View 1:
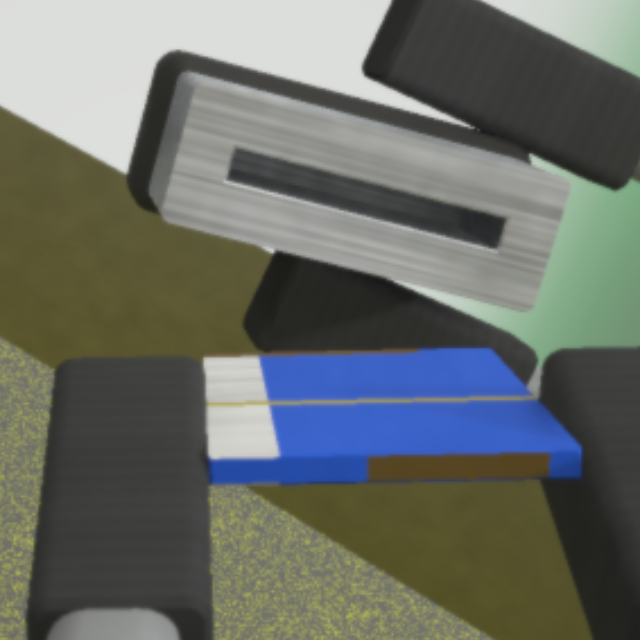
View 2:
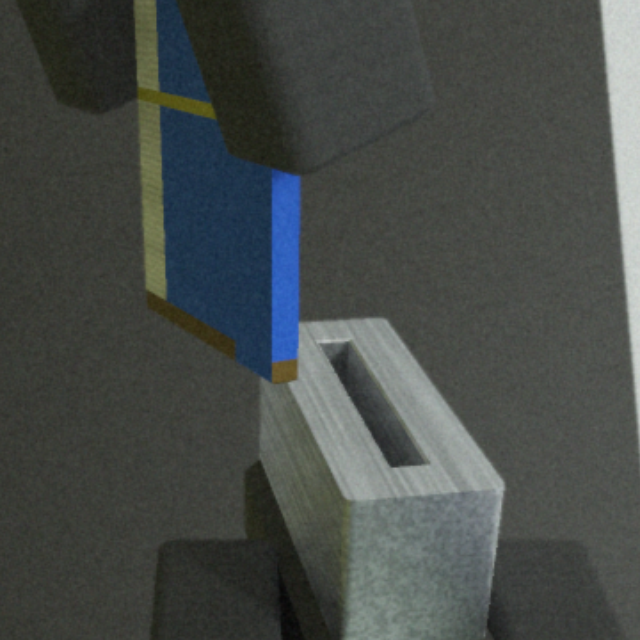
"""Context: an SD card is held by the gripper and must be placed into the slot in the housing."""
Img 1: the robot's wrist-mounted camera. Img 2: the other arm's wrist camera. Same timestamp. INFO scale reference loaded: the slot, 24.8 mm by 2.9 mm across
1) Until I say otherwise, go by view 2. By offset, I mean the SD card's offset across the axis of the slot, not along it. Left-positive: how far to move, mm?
-12.7 mm

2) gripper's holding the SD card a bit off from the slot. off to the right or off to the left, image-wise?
to the left

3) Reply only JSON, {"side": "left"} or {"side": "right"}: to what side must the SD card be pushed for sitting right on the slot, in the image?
{"side": "right"}

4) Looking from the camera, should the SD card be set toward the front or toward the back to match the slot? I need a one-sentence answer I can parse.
It should be set toward the back.

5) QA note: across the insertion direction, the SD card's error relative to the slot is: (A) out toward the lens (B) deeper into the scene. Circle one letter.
A

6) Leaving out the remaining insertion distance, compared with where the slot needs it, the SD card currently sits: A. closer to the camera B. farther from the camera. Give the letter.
A

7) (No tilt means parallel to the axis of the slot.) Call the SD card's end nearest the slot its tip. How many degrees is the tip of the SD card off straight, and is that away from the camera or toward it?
6°, toward the camera
